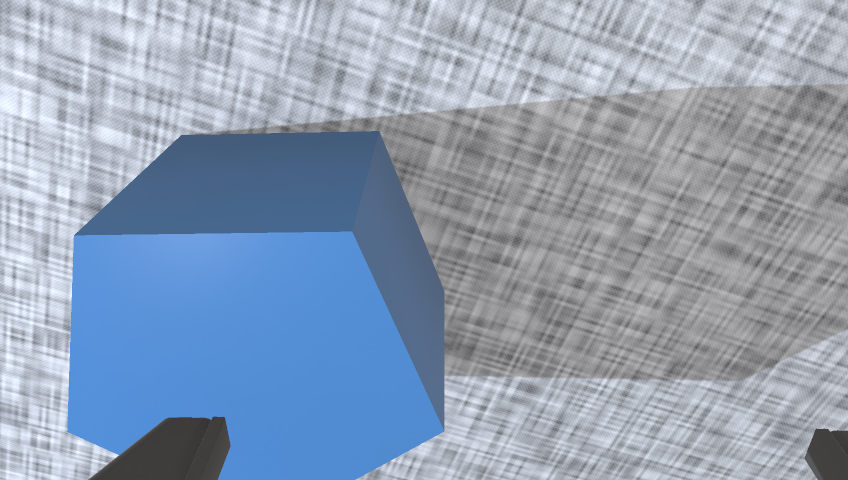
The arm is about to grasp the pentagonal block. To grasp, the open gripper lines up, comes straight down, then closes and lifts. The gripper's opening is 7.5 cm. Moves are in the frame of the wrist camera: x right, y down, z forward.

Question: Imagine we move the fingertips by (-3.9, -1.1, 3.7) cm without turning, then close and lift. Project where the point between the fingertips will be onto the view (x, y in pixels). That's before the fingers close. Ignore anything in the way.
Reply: (276, 319)

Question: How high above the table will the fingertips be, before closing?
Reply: 1.9 cm

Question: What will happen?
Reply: It's held firmly, and lifts cleanly.
